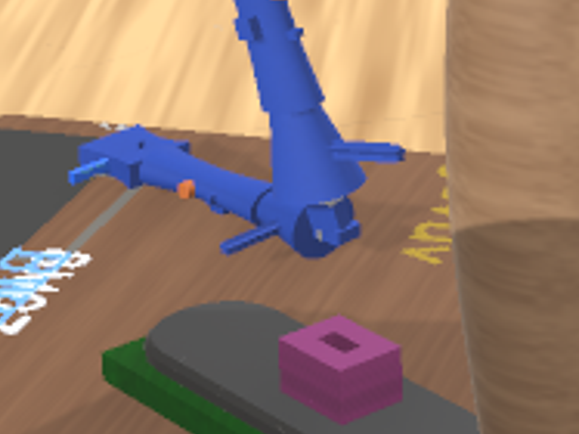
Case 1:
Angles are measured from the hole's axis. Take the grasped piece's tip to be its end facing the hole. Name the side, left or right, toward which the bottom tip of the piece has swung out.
right
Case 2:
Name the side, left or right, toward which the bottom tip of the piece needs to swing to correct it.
left
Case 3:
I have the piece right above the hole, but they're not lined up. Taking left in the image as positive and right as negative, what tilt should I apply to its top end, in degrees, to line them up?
-14°
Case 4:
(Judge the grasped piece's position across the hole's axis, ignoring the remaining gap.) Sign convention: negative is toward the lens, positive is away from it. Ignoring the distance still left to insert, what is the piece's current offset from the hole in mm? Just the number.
-5.7
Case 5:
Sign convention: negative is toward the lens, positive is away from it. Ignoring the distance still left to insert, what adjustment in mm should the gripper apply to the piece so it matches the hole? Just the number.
5.7
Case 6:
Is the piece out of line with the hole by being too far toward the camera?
Yes
